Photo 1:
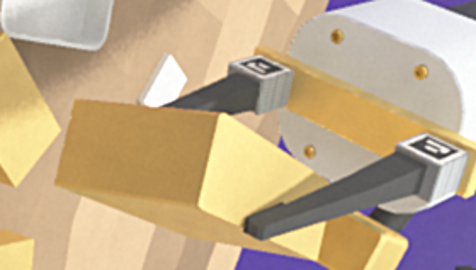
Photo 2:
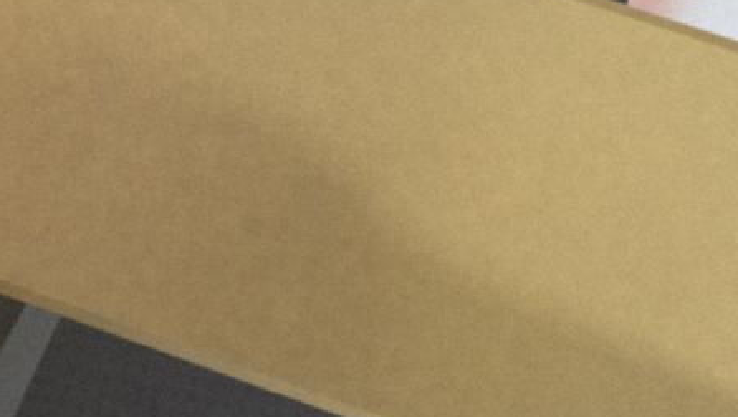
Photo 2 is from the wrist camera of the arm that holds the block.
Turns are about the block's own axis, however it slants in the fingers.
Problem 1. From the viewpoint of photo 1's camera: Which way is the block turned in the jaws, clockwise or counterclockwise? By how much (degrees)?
counterclockwise, 19°
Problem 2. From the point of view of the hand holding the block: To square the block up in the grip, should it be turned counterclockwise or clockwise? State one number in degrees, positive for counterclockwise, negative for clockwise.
19
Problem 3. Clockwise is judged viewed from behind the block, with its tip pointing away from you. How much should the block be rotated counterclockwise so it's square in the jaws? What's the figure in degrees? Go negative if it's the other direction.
19
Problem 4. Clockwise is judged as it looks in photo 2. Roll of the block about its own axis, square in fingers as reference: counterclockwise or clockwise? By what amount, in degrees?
clockwise, 19°
